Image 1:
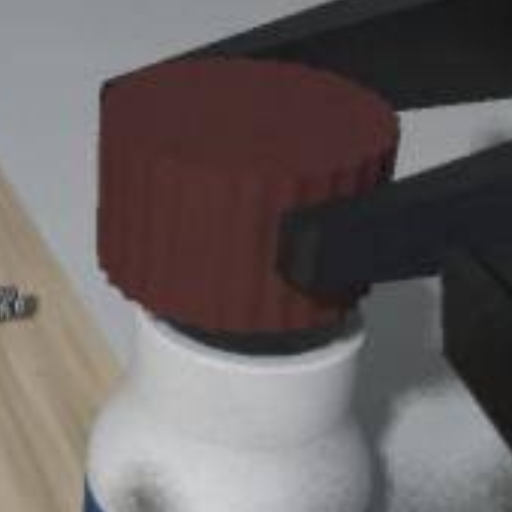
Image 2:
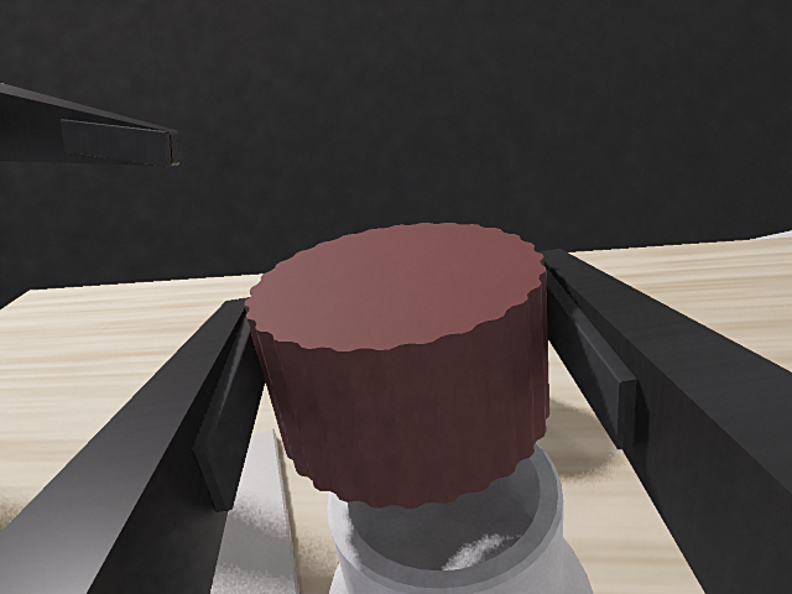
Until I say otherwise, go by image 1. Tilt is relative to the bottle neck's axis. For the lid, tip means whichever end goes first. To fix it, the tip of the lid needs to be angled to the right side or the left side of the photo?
It needs to be angled to the left side.
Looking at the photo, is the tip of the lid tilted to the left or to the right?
To the right.
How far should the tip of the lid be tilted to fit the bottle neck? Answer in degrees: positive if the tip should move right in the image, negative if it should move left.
-1.6°
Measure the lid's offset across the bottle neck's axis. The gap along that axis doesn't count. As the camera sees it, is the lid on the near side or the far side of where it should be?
the near side
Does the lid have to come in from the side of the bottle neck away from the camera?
No
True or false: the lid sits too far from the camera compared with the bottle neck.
False
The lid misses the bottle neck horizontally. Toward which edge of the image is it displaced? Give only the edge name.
left
